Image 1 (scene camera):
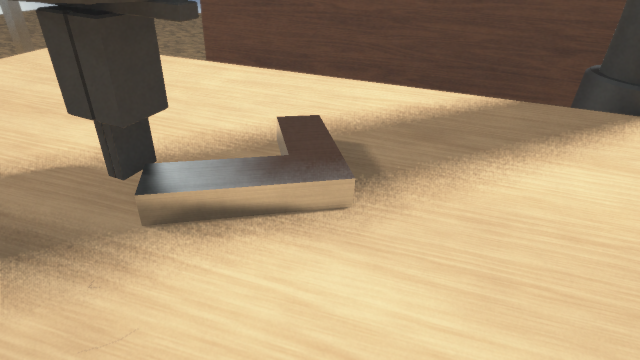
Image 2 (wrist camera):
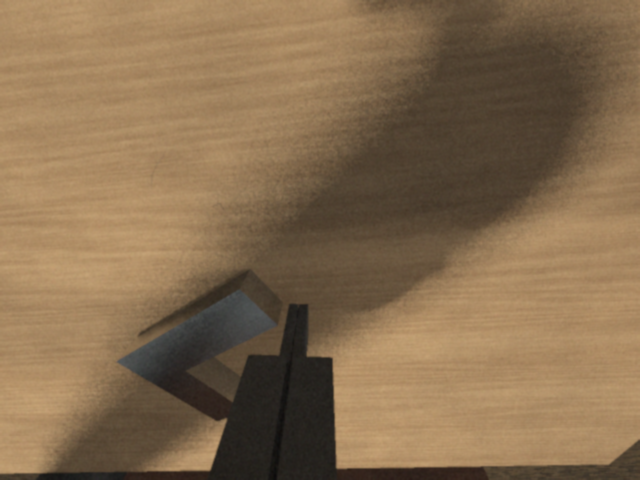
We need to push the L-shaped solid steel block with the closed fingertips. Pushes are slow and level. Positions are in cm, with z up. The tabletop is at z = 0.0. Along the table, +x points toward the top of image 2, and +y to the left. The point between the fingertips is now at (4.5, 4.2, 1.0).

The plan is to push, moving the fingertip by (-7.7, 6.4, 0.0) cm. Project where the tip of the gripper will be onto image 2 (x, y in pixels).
(212, 397)

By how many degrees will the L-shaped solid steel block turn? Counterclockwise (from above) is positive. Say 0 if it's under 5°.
-22

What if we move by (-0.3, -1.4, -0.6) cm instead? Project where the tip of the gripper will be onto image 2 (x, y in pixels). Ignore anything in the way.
(326, 315)
